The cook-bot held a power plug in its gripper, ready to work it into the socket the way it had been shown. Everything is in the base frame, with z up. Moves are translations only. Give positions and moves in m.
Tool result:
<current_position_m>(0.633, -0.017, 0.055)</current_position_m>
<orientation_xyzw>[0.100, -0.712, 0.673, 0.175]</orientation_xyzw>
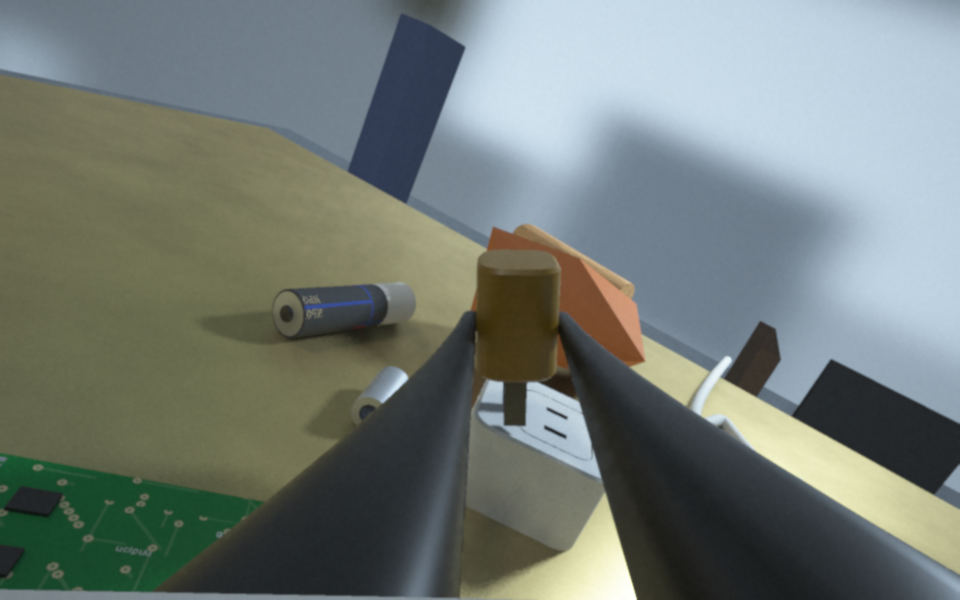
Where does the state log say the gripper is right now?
(0.633, -0.017, 0.055)
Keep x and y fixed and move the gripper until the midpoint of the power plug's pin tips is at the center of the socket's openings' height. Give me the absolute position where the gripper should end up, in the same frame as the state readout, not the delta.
(0.633, -0.017, 0.054)
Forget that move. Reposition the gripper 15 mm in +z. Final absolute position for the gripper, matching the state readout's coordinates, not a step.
(0.633, -0.017, 0.070)
